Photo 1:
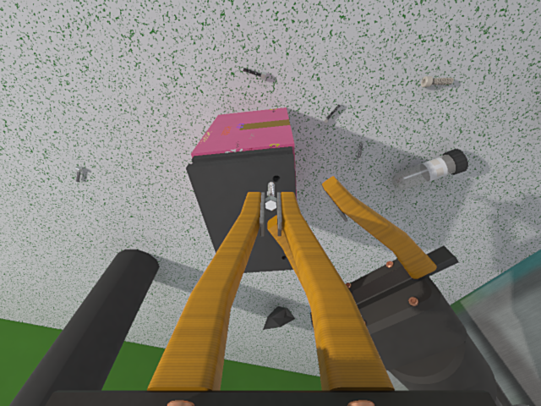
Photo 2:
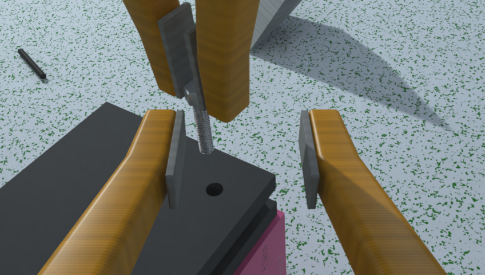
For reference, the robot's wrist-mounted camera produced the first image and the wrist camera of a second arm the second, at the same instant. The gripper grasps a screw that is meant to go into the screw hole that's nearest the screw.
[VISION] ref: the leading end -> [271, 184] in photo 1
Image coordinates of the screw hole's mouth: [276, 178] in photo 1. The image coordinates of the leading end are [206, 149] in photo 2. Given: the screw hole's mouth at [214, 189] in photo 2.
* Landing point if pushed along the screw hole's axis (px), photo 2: [211, 178]
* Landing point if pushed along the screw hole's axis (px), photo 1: [271, 175]
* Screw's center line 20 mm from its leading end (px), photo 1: [271, 203]
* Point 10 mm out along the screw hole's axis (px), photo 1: [276, 186]
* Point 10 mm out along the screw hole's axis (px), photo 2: [210, 165]
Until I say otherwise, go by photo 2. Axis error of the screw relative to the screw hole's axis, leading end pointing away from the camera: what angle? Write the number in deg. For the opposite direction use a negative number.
-2
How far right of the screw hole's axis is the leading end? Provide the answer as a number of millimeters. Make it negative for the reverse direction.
-0.2
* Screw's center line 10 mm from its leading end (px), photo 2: [202, 122]
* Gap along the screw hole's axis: 12.1 mm
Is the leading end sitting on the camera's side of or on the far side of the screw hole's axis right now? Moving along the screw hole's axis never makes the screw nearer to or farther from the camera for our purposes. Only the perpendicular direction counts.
Far side
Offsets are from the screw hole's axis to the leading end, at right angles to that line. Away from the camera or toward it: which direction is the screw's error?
Away from the camera.
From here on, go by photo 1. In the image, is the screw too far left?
Yes
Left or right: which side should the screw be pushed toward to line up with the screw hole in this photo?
right
